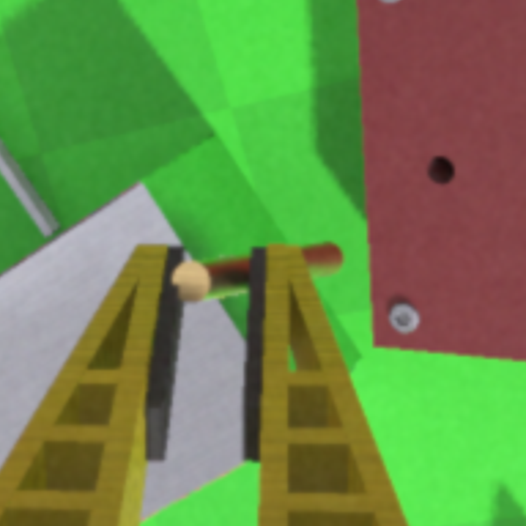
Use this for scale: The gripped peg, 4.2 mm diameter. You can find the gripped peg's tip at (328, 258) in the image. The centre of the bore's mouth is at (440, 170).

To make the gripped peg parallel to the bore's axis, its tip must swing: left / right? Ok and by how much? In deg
0°
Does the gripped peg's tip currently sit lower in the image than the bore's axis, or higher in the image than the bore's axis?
Higher
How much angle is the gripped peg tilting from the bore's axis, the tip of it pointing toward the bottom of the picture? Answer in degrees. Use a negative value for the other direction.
16
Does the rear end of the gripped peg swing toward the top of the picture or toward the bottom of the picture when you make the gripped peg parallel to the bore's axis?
Down
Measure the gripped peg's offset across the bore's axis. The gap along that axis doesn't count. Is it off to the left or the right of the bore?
left
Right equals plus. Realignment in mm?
2.3 mm
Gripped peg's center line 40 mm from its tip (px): (200, 280)
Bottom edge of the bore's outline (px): (440, 184)
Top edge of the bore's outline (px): (440, 155)
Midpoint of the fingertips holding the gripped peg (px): (218, 270)
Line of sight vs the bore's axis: 23°
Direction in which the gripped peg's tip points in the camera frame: [0.35, 0.12, 0.93]
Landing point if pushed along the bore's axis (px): (425, 163)
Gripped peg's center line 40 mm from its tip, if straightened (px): (197, 384)
